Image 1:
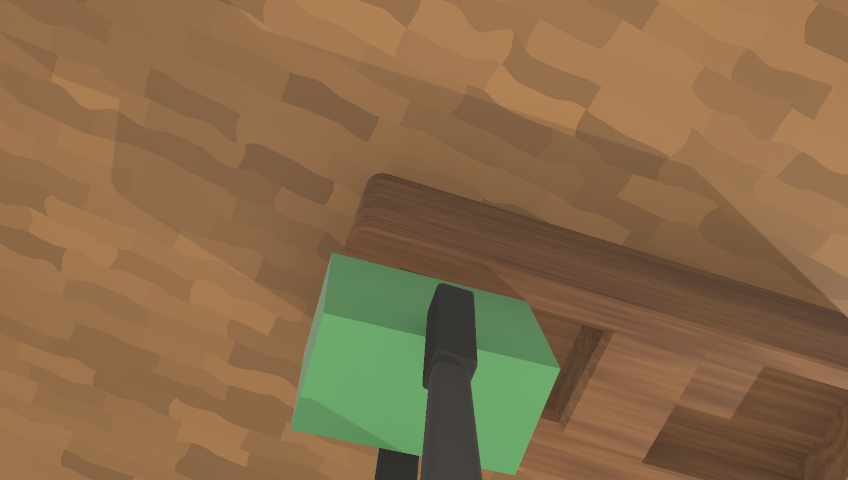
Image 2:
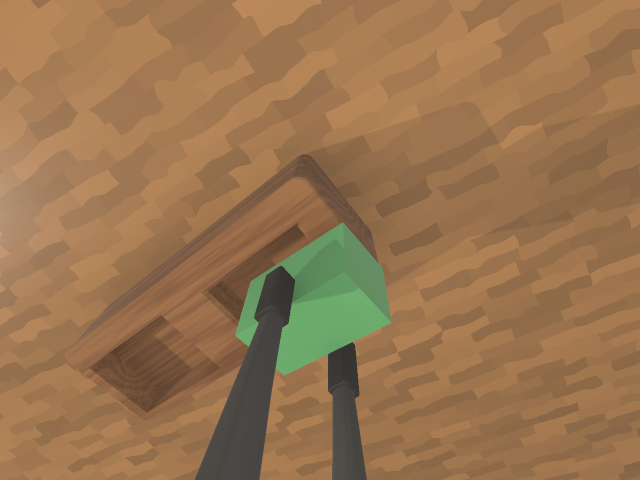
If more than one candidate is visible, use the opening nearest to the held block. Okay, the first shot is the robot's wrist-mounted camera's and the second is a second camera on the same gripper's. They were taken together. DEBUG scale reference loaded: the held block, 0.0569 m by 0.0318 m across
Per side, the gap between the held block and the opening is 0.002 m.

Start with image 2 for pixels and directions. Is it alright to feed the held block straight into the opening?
No. Swing the held block's rear end 7.7° to the near side, pivoting on its leading end. Shift the held block 19.6 mm left and 13.4 mm to the far side. Then push it straight in.

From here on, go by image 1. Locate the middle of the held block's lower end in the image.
[415, 326]

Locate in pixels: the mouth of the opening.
[485, 355]

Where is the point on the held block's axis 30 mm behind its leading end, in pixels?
[423, 385]

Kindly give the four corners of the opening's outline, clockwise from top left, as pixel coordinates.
[404, 275], [605, 334], [559, 426], [371, 374]

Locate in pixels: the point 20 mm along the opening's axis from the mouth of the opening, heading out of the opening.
[488, 397]

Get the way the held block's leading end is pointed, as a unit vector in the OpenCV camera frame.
[-0.07, -0.35, 0.93]

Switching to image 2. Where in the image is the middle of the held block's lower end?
[315, 274]

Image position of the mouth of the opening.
[273, 286]

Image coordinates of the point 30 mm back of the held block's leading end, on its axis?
[311, 319]

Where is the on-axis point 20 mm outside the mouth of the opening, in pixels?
[267, 310]

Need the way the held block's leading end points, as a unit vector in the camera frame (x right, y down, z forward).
[0.05, -0.54, 0.84]

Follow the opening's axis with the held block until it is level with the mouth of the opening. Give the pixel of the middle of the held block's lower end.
[315, 270]

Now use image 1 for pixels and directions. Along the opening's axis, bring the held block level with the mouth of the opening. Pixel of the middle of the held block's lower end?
[416, 318]

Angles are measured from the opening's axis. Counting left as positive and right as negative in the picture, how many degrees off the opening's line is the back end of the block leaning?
-6.7°
